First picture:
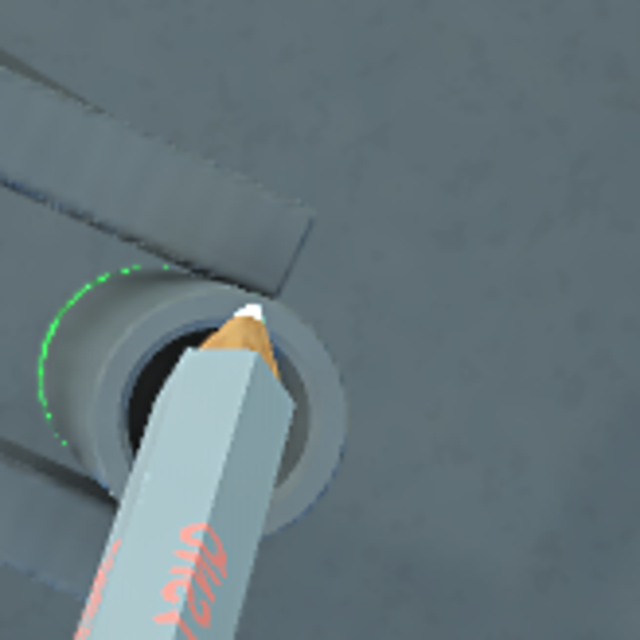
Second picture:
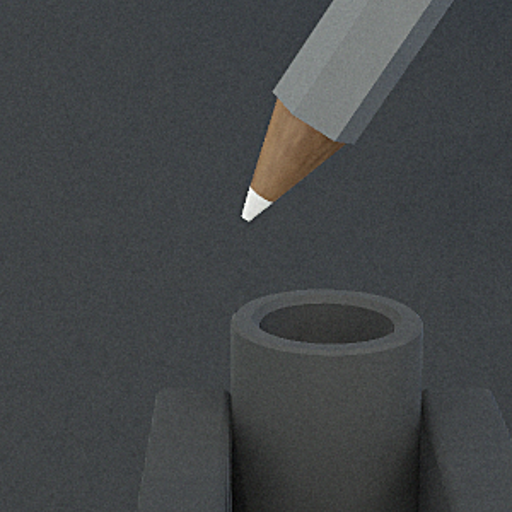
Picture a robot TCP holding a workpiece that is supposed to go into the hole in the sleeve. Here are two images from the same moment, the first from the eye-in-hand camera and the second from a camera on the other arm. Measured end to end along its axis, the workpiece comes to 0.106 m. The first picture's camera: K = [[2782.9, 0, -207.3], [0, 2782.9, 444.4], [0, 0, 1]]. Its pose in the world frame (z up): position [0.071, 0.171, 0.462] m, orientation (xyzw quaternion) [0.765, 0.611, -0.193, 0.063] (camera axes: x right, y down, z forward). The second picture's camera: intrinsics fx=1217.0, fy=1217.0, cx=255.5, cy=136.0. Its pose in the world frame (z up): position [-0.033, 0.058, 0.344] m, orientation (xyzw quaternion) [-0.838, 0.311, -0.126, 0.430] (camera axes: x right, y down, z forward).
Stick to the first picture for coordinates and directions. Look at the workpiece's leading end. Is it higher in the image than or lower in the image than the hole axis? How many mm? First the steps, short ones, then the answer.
Leading end at (252, 309), hole at (220, 419)
Gap along the axis ≈ 11.9 mm
Pushed straight in, it lands at (227, 300)
Its miss has a component of 118.9 px up in the image
Scale that way ≈ 12.72 px/mm
Offset = 118.9 / 12.72 = 9.3 mm
So: 9.3 mm higher
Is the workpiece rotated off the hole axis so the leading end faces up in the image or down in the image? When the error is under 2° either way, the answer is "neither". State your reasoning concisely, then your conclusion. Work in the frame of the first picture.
Leading end at (252, 309)
30 mm back along its center line: (182, 543)
If it were straight, that would be at (333, 336)
The difference has a component of 214.1 px down in the image
At about 15.45 px/mm, that's 214.1 / 15.45 = 13.9 mm
Its back end leans asin(13.9 / 30) = 28° that way, so its leading end points up in the image
So: up
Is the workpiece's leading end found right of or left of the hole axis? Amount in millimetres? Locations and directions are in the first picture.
0.4 mm right
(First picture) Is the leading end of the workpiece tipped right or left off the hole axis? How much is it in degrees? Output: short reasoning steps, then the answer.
Leading end at (252, 309)
30 mm back along its center line: (182, 543)
If it were straight, that would be at (333, 336)
The difference has a component of 134.0 px left
At about 15.52 px/mm, that's 134.0 / 15.52 = 8.6 mm
Its back end leans asin(8.6 / 30) = 17° that way, so its leading end points right
So: 17° right
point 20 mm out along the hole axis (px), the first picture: (264, 446)
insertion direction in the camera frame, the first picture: [0.00, -0.11, 0.99]
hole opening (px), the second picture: (326, 317)
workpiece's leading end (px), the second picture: (245, 218)
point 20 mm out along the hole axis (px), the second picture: (329, 134)
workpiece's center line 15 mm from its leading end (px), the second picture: (326, 98)
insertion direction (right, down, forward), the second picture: [0.00, 0.98, 0.18]
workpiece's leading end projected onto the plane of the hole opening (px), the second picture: (245, 328)
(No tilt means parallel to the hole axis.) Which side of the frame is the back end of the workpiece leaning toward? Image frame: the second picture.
Right
